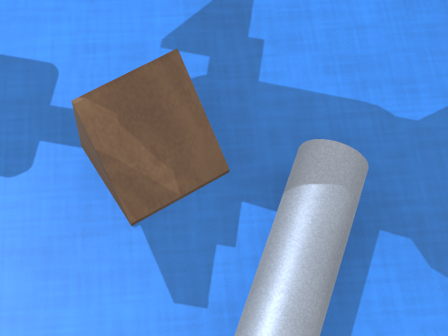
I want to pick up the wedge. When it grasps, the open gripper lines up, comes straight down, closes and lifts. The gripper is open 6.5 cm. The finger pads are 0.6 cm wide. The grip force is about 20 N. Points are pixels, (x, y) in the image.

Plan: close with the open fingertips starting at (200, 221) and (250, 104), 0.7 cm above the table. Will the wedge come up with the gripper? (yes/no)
no
